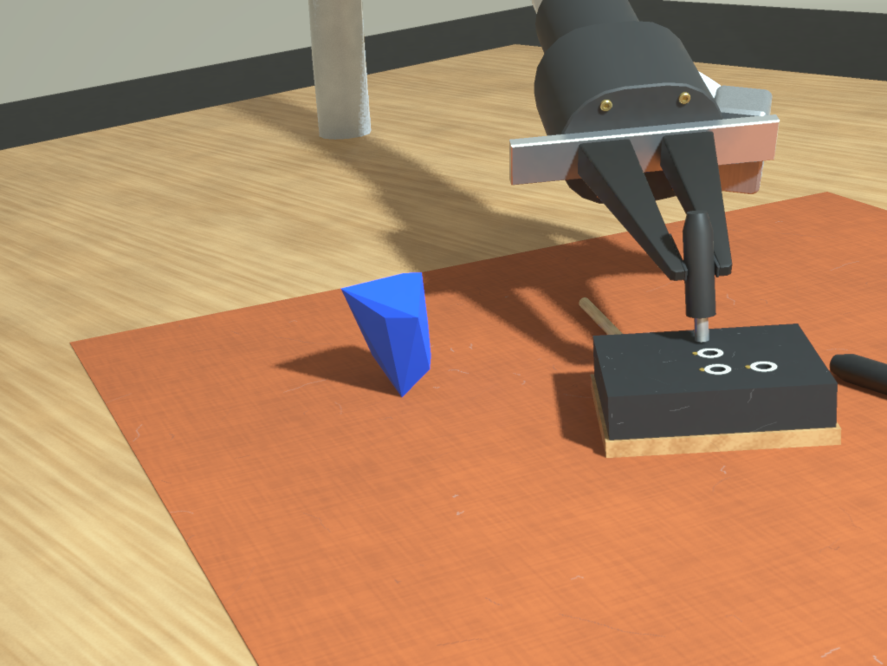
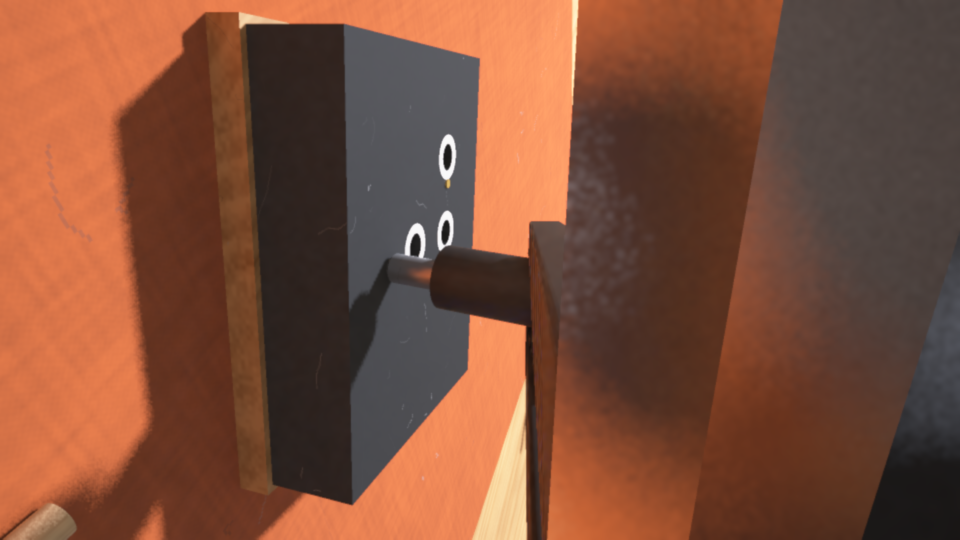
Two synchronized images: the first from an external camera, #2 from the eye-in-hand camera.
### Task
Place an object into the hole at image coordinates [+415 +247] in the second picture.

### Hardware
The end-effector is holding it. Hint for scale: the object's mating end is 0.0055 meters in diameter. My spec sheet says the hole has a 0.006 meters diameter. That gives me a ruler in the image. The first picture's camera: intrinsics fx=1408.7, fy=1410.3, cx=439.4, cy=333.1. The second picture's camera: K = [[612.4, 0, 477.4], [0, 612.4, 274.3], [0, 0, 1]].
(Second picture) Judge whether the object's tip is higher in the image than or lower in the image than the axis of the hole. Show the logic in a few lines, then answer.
Leading end at (391, 267), hole at (415, 247)
Gap along the axis ≈ 0.3 mm
Pushed straight in, it lands at (390, 267)
Its miss has a component of 22.6 px down in the image
Scale that way ≈ 5.15 px/mm
Offset = 22.6 / 5.15 = 4.4 mm
=> lower
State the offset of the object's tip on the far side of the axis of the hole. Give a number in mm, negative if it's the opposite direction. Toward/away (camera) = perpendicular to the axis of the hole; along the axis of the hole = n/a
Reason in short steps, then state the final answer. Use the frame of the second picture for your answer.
The second picture: leading end at (391, 267), hole at (415, 247)
The first picture: leading end at (702, 342), hole at (710, 353)
Let g be the gap along the axis, d the offset away from the second picture's camera, and s the offset downward in the second picture
s ≈ 4.4 mm
In the second picture it looks -3.9 mm out along the axis: 0.92 g + 0.39 d - 0.01 s = -3.9
In the first picture it looks 4.3 mm out along the axis: 0.93 g - 0.36 d + 0.04 s = 4.3
Solving: g = 0.3 mm, d = -10.6 mm
=> -10.6
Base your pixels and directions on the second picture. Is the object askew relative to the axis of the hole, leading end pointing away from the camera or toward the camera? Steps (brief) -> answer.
If it were straight, the object would be seen about 65° from end-on
It's seen about 60° from end-on
Its tail end leans 65 - 60 = 5° toward the camera, so its leading end points away from the camera
=> away
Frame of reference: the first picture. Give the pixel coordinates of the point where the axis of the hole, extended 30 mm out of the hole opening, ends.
(709, 278)
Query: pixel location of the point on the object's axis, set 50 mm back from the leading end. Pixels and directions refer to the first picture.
(697, 215)
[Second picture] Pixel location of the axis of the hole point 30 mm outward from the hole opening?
(561, 264)
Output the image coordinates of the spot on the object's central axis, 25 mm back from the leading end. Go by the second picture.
(518, 290)
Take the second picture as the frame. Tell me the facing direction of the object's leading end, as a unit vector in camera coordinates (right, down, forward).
[-0.92, -0.16, 0.37]
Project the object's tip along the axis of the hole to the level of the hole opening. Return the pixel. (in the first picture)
(702, 342)
